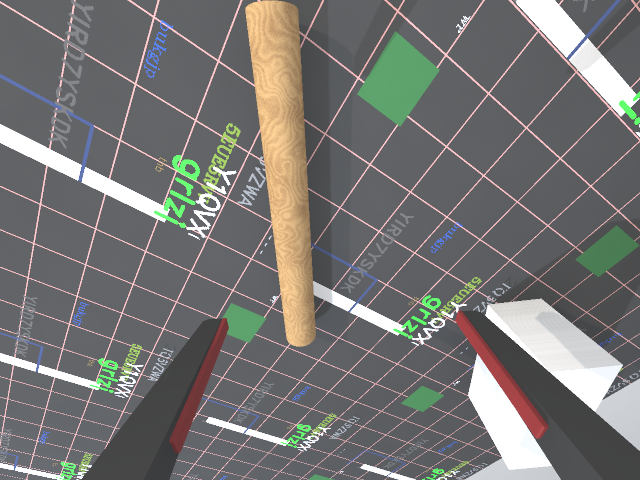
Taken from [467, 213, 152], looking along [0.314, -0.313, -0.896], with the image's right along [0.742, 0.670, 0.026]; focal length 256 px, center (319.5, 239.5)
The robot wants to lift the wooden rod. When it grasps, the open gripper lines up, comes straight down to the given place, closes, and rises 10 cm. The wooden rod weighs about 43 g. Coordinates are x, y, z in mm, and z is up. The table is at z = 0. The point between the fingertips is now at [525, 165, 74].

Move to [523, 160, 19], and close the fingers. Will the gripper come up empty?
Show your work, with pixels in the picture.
Open fingertips: [247, 258] and [401, 254]
Their height above the table: 19 mm
Way in: clear.
The fingers overlap it by 3 mm from their tips.
They only catch its edge, so the first finger pushes it aside.
Answer: Yes
